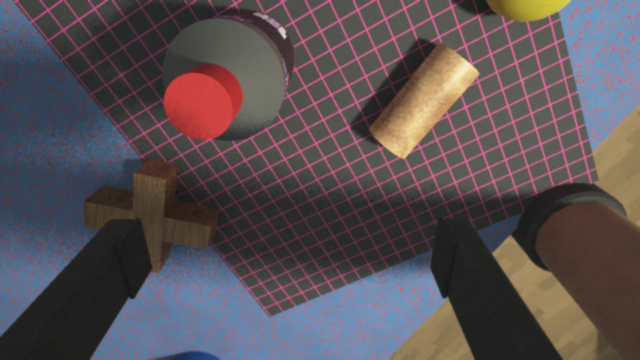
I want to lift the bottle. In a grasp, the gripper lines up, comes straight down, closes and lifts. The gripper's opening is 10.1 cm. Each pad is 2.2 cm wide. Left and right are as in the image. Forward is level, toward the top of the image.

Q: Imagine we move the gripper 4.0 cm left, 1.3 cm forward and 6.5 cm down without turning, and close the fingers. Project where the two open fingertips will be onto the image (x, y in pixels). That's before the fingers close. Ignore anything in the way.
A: (114, 144) and (319, 143)

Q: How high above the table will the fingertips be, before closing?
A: 13.2 cm

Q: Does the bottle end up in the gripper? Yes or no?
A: No

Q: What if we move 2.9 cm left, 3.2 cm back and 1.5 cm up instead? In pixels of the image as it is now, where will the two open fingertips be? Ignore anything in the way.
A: (64, 343) and (350, 342)

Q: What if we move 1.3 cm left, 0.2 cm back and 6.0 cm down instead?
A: (170, 175) and (374, 175)

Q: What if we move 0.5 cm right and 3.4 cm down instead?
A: (190, 197) and (423, 196)

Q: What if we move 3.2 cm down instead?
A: (177, 199) and (413, 199)
